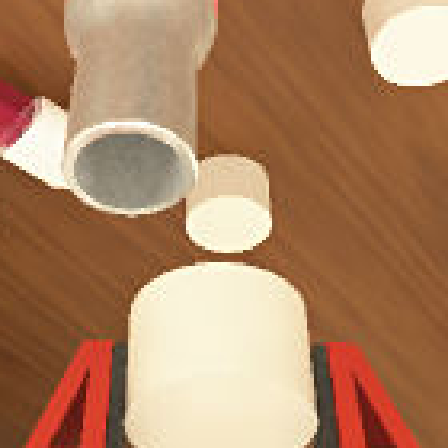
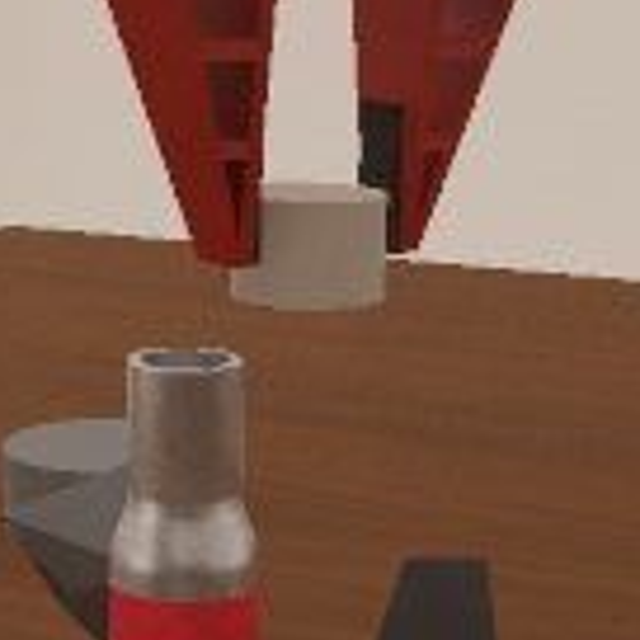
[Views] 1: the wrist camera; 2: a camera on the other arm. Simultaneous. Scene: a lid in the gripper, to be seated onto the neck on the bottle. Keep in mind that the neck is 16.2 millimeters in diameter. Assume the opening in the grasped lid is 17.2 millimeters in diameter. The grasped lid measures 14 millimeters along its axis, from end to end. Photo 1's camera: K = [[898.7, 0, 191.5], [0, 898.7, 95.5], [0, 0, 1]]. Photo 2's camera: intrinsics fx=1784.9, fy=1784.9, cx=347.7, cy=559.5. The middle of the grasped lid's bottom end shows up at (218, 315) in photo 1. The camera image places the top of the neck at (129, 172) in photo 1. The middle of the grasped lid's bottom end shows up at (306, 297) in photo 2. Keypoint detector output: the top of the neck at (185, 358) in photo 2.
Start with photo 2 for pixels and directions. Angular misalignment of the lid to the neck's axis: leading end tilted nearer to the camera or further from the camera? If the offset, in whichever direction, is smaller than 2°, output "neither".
neither
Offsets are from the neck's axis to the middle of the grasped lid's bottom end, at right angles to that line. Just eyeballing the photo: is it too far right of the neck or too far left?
It's too far right.
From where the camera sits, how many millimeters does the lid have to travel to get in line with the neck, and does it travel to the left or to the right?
17 mm, to the left
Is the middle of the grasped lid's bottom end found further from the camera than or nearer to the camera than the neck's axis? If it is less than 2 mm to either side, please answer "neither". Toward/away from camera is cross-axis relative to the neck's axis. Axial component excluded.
nearer
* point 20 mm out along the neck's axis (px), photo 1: (118, 315)
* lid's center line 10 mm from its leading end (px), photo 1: (219, 390)
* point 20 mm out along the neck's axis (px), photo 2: (185, 216)
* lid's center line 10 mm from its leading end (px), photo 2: (308, 223)
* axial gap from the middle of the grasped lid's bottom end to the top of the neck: 10 mm
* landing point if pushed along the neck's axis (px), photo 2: (304, 370)
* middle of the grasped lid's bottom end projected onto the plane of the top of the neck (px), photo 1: (216, 248)
